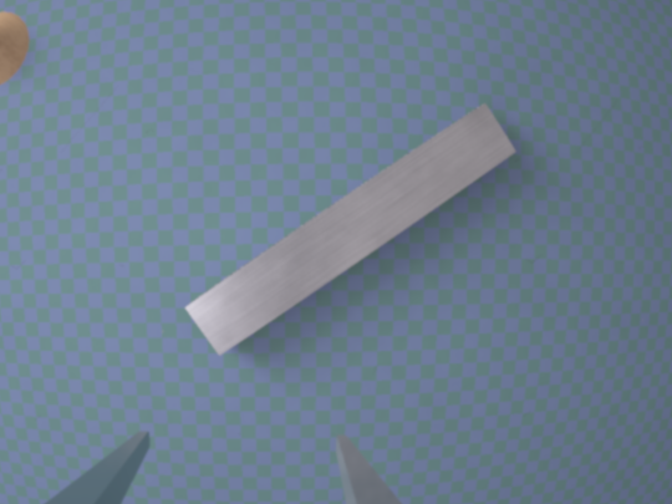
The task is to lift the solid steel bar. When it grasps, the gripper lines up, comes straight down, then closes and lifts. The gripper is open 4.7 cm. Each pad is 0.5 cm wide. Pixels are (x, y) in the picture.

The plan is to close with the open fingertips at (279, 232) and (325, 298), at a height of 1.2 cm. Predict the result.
It swings in the fingers, since they grip too far from its center of mass.
